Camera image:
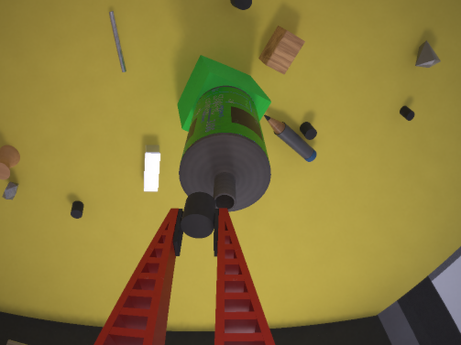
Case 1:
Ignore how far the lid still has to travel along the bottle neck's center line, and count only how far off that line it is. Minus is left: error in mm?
-11 mm
